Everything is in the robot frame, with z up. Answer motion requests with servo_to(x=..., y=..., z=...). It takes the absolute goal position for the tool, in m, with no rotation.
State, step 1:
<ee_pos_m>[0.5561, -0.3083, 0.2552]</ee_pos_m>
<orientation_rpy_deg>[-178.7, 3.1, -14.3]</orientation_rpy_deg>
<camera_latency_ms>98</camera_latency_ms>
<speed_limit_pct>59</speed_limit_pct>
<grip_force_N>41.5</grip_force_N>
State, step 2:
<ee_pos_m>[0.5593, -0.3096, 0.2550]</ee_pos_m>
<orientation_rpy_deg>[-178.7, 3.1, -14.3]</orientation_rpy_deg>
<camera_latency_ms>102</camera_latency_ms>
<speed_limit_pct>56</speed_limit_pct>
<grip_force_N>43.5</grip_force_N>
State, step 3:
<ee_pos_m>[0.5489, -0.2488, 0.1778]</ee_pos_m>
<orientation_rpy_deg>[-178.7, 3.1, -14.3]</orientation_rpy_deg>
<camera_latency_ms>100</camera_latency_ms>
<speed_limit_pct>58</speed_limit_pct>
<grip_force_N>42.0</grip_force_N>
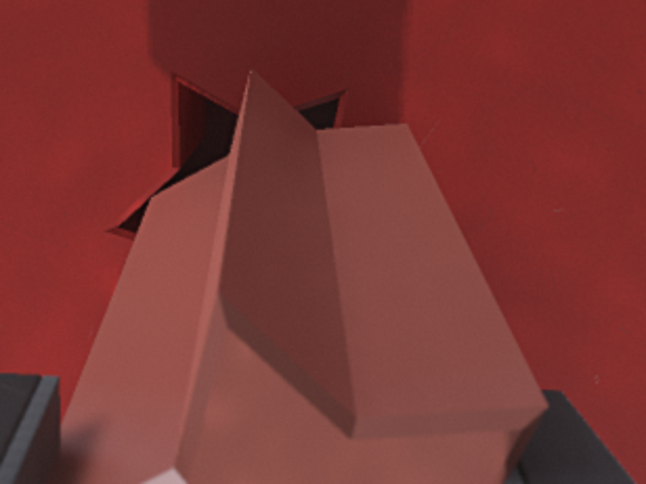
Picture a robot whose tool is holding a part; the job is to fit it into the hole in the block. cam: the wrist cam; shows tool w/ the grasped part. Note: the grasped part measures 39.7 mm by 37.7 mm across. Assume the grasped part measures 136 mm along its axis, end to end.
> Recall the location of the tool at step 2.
[0.5593, -0.3096, 0.2550]

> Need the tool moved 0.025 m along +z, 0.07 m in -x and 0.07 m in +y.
servo_to(x=0.4789, y=-0.1788, z=0.2028)
